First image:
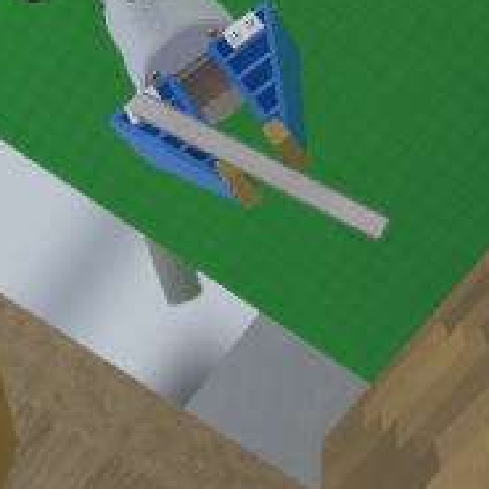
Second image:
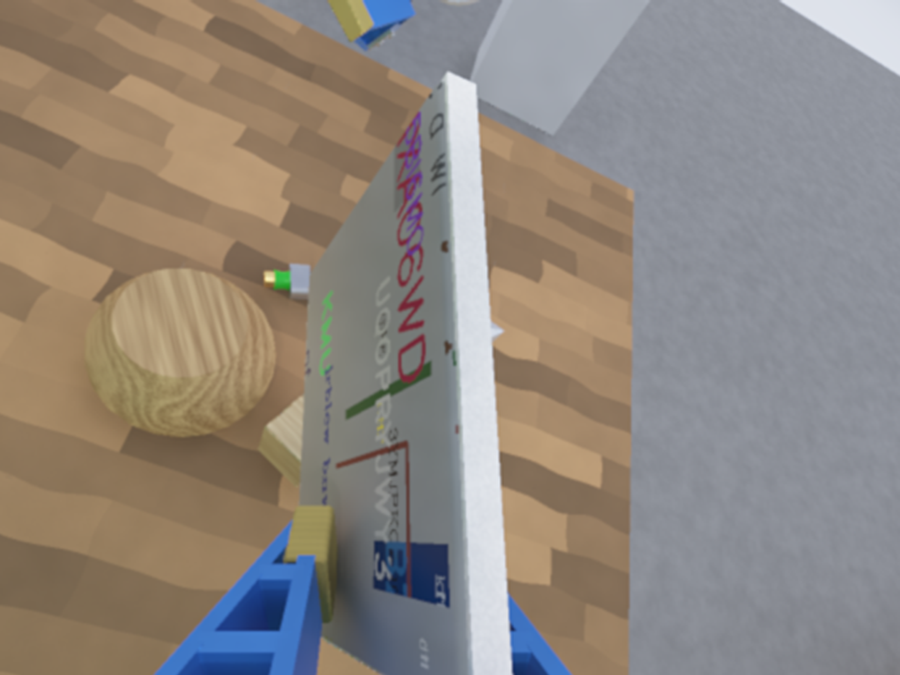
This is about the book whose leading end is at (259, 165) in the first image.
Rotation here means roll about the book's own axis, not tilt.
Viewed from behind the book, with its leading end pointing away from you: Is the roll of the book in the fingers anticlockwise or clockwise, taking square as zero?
Clockwise
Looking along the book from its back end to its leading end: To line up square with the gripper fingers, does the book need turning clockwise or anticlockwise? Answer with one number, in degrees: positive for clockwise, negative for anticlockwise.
-26
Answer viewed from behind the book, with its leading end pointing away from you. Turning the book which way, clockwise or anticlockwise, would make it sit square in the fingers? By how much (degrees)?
Anticlockwise, 26°
